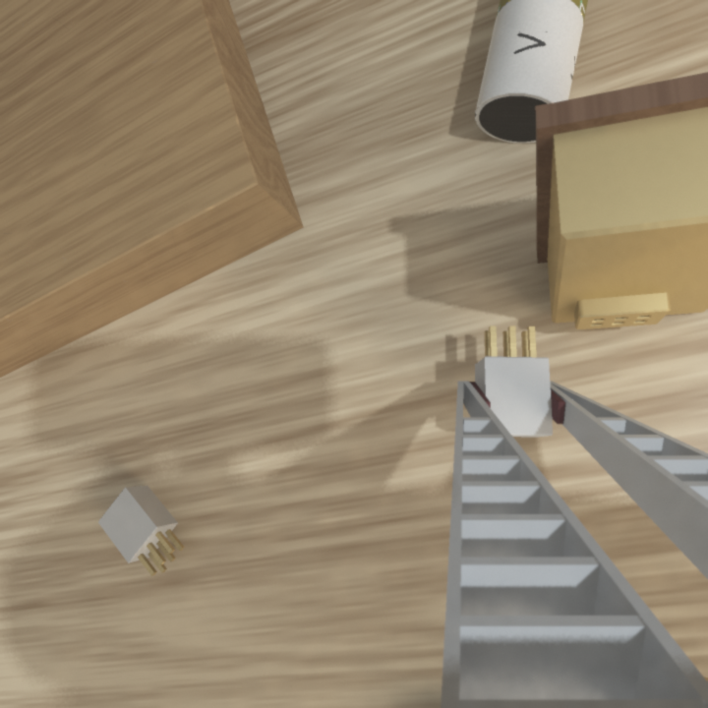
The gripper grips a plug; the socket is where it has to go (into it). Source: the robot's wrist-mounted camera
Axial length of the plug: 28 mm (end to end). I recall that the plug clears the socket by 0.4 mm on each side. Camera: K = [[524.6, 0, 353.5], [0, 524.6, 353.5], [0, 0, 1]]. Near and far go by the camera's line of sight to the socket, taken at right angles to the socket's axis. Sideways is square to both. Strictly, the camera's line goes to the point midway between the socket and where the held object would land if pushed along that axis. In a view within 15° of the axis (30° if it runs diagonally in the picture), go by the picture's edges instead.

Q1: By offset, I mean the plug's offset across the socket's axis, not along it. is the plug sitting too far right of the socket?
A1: no
